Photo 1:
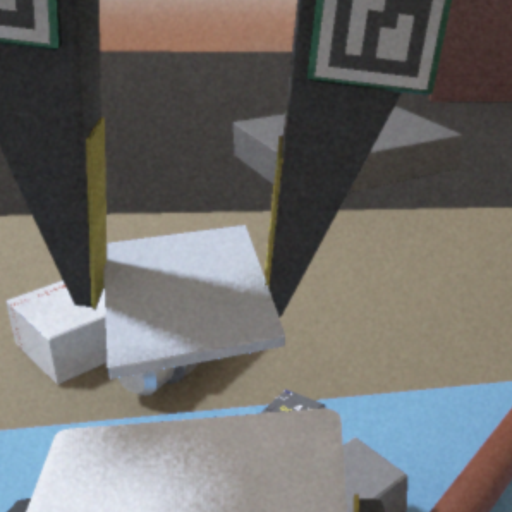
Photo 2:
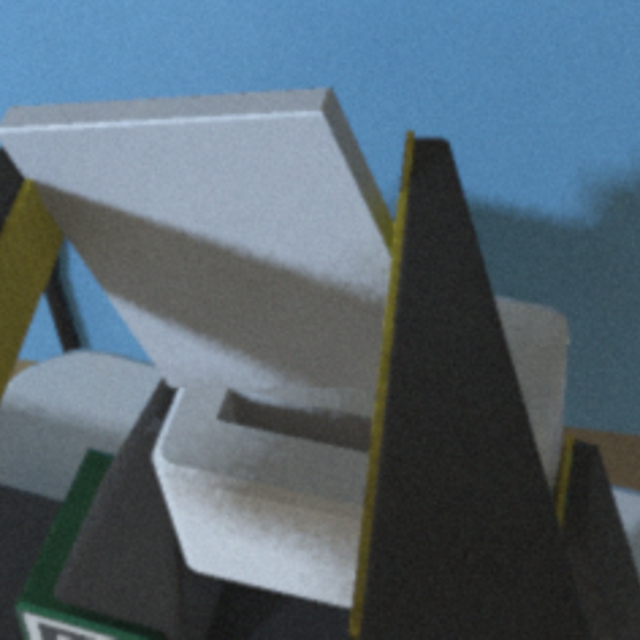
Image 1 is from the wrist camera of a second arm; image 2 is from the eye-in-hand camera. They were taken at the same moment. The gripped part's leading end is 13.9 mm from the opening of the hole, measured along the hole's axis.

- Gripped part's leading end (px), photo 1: (200, 357)
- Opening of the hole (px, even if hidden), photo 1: (204, 448)
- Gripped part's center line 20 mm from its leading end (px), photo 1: (184, 276)
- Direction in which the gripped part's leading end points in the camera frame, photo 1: [0.35, 0.48, -0.80]
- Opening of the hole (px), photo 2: (354, 432)
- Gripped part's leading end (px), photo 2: (312, 375)
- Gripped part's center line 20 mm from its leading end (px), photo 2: (222, 220)
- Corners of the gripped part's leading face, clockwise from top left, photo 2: (181, 361), (458, 361), (453, 390), (171, 388)
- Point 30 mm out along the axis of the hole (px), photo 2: (327, 231)
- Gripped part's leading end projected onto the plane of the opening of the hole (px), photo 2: (326, 459)
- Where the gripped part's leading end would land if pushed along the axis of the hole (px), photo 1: (187, 435)
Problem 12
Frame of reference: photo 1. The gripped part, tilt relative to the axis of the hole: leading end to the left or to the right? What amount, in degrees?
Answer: Right, 13.7°
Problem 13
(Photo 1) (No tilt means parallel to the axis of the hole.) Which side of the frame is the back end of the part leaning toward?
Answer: Left
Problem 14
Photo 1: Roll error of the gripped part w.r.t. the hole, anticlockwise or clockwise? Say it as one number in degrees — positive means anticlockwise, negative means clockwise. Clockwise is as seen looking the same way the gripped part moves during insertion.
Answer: 3.6
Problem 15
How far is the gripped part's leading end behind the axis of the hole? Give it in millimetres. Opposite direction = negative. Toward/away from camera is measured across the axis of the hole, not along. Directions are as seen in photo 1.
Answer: -2
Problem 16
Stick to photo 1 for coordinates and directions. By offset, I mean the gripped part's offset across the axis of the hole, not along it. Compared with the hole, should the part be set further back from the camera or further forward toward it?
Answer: Further back
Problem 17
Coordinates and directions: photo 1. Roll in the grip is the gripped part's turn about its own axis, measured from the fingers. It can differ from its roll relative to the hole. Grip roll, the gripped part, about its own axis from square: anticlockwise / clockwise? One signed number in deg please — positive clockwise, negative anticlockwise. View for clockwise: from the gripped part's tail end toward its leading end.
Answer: 6.6
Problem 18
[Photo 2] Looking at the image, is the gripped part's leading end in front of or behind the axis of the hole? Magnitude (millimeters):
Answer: In front, 1 mm
